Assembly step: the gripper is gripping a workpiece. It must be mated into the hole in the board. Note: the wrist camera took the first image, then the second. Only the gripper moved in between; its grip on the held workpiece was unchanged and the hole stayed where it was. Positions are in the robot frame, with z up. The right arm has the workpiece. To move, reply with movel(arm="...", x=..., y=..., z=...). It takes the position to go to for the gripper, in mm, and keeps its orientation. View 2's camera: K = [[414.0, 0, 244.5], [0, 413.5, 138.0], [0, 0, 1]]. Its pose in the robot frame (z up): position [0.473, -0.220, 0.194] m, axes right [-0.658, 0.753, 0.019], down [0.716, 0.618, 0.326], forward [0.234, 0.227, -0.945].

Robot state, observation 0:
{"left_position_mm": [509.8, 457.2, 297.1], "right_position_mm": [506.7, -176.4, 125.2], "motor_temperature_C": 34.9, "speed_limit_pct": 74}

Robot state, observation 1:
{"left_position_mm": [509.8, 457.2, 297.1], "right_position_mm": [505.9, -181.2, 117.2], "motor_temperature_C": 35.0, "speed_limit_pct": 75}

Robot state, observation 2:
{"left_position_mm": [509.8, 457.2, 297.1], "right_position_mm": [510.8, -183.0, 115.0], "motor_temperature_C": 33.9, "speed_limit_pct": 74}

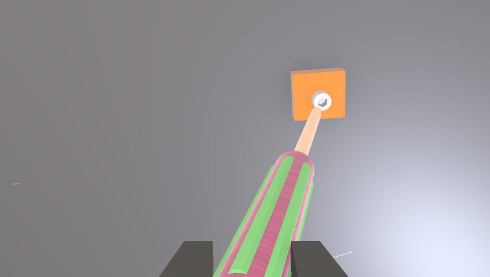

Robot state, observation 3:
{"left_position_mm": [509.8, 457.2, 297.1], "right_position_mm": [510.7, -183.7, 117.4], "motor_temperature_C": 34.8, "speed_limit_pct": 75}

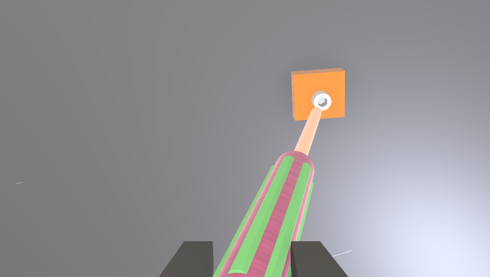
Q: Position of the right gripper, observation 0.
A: [506.7, -176.4, 125.2]
